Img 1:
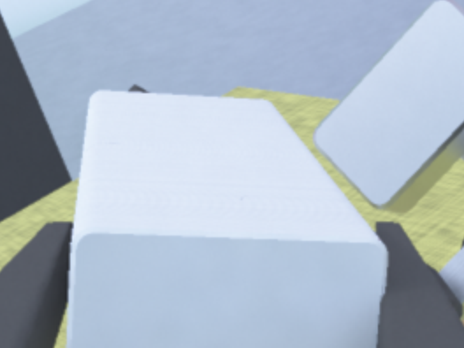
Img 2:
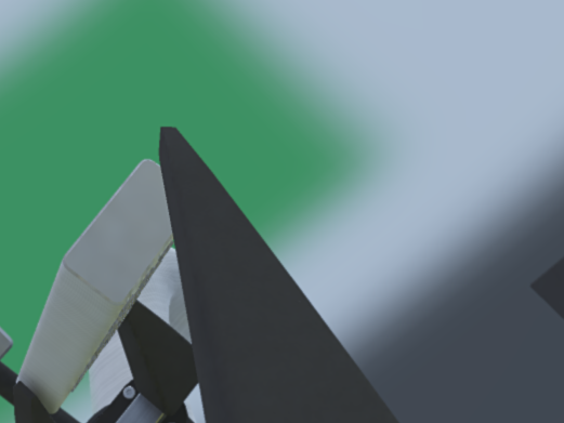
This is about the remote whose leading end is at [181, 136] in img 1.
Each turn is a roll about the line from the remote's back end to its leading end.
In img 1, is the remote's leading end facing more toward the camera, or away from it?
away

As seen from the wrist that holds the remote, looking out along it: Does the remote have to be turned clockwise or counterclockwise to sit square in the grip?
counterclockwise

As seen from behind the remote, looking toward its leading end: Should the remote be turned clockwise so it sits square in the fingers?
no
